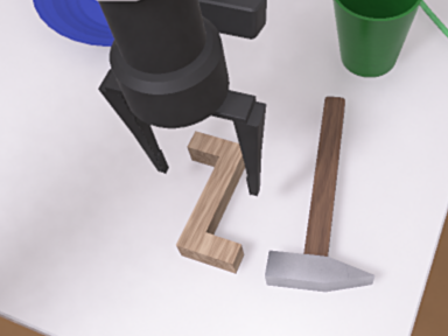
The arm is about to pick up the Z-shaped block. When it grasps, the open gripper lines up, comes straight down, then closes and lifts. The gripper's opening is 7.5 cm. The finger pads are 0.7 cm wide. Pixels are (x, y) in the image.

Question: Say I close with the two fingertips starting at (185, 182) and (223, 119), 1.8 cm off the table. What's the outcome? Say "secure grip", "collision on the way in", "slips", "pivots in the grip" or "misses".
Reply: secure grip
